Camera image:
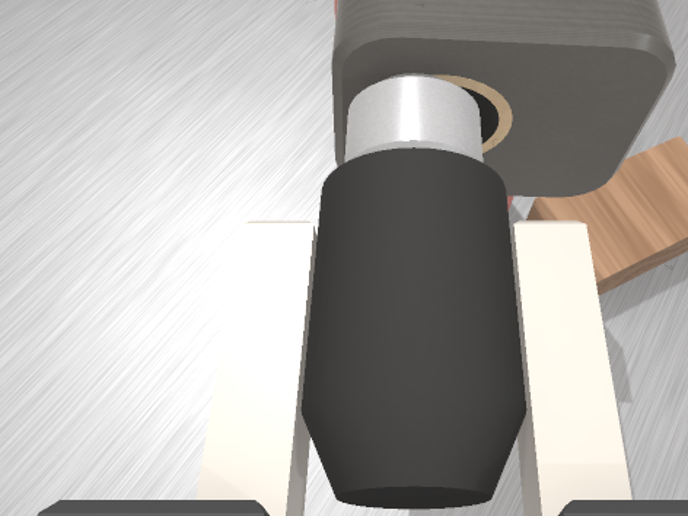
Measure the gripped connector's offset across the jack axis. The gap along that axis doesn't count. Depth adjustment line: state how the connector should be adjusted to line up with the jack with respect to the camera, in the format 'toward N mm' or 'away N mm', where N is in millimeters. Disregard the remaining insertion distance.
away 5.1 mm
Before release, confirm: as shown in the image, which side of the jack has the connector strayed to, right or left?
Left
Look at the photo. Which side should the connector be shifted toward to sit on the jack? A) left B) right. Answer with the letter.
B
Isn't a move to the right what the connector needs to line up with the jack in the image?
Yes
